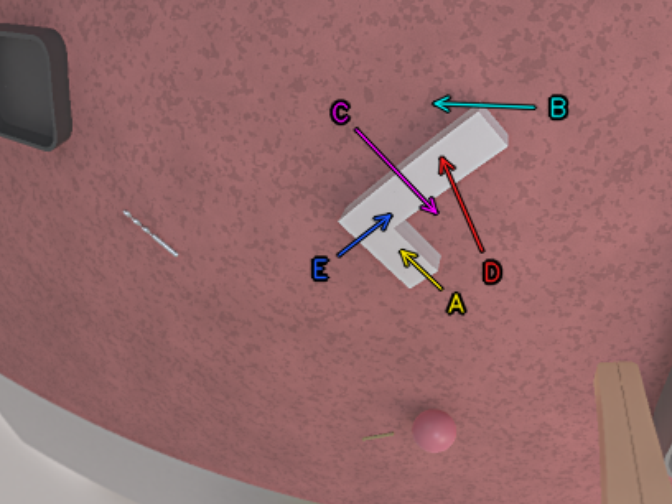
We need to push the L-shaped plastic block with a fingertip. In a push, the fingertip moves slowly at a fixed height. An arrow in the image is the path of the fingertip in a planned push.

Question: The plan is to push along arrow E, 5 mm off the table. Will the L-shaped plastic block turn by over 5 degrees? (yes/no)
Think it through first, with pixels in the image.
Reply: The push goes from [338, 255] to [389, 215].
In the image, it goes mostly right.
The center of mass is at [414, 199].
The push's line passes through the center of mass.
Pushing right, through the center of mass, slides it with almost no turn.
Answer: no
